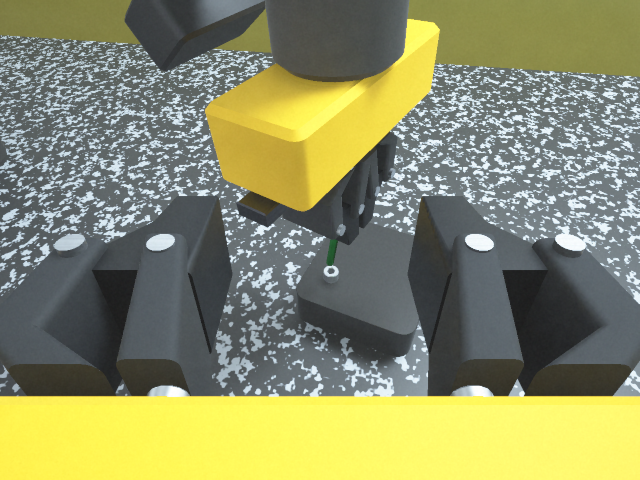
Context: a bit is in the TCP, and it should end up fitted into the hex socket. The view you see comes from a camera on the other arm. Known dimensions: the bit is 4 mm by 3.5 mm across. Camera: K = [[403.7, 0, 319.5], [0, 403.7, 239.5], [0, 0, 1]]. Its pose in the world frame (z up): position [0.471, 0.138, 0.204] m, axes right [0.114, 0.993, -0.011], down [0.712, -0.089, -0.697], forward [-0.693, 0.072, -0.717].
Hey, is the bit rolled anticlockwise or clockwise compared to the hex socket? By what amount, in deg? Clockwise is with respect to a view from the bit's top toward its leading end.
Can't tell exactly from this view: somewhere between 39° clockwise and 4° anticlockwise. I'd look again from closer, or from another side.

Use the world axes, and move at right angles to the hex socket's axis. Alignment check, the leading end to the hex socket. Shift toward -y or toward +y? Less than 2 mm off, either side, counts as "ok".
ok

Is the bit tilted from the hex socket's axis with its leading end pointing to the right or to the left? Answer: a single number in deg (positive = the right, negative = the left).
-7

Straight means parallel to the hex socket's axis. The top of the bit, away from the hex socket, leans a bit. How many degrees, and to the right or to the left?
7° to the right

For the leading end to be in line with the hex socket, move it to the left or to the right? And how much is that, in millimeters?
0.7 mm right

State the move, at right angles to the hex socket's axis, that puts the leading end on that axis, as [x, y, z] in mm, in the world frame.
[-3.8, 1.3, 0.0]

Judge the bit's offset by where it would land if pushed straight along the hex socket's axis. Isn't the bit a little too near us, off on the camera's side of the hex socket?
Yes

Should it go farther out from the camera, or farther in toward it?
Farther out from the camera, 3.9 mm.

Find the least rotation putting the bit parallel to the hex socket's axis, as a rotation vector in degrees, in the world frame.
[6, -2, 0]

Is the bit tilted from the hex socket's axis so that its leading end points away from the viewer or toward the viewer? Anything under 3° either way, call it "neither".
neither
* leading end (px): (329, 263)
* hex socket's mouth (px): (331, 270)
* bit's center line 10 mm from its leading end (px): (332, 251)
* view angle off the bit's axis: 40°
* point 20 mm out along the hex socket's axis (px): (331, 246)
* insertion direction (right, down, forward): [0.01, 0.70, 0.72]
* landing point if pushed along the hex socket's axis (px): (329, 276)
